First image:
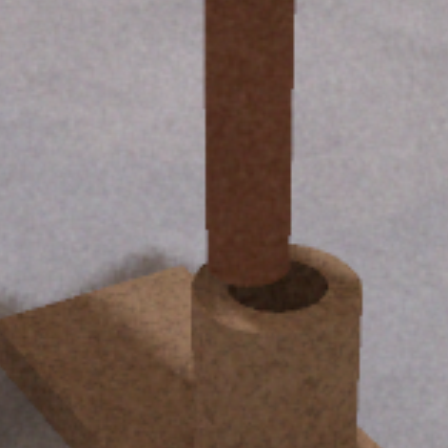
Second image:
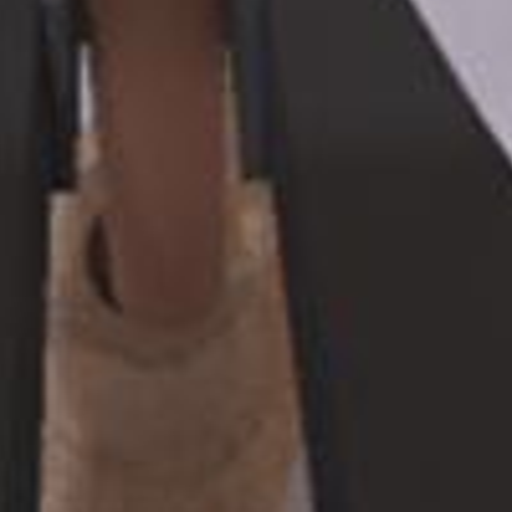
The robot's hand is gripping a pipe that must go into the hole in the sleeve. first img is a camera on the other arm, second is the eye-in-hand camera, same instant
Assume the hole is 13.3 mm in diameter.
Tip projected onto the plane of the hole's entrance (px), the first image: (248, 281)
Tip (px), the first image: (248, 264)
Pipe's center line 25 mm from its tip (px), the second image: (162, 165)
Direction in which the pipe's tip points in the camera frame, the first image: [-0.05, 0.82, 0.58]
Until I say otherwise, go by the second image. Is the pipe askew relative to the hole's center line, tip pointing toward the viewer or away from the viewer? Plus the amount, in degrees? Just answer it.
0.0 degrees
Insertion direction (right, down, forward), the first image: [-0.05, 0.81, 0.58]
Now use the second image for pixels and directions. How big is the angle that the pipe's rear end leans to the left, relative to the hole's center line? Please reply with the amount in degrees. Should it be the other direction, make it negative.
0.3
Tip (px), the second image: (169, 276)
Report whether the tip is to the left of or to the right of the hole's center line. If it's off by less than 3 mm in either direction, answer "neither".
neither
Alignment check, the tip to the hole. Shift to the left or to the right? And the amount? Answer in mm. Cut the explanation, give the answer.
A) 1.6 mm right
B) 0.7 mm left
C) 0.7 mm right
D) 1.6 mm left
D
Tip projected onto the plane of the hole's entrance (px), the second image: (169, 286)
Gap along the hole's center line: 2.5 mm
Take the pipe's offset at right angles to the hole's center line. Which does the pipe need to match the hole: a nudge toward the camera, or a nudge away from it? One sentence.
It needs a nudge away from the camera.
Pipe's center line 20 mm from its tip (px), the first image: (248, 123)
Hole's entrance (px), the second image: (150, 251)
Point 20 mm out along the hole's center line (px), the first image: (278, 146)
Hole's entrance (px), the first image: (277, 285)
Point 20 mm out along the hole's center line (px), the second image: (145, 164)
